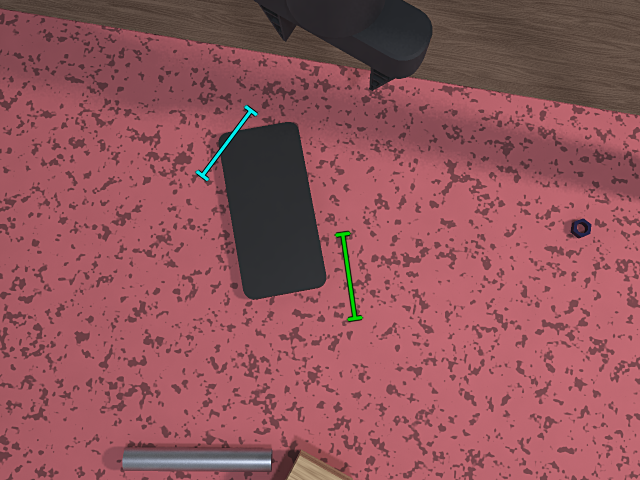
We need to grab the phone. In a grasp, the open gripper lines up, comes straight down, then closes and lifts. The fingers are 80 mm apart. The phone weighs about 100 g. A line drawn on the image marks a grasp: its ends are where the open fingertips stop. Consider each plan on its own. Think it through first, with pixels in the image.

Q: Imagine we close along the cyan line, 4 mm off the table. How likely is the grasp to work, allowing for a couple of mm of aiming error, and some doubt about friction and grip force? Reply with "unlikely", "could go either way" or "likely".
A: Open fingertips: (202, 175) and (250, 110)
Way in: clear.
The fingers overlap it by 5 mm from their tips.
They meet a corner or a slope.
That's too steep for friction to hold.
Answer: unlikely

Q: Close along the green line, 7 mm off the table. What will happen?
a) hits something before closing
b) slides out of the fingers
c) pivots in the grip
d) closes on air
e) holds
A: Open fingertips: (342, 234) and (355, 318)
Way in: clear.
Between the pads: nothing. They close 12 mm to the side of it.
Answer: d
